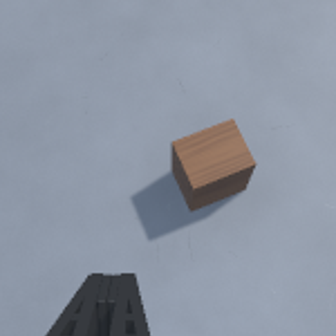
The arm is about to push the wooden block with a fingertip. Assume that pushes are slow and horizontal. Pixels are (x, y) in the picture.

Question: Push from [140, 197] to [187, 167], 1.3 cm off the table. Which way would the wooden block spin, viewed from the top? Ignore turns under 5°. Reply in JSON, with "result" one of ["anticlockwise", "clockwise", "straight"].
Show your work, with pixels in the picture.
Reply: In the picture, it goes mostly right.
The center of mass is at [210, 167].
The push's line passes above the center of mass.
Pushing right, above the center of mass, turns it clockwise.
Answer: {"result": "clockwise"}
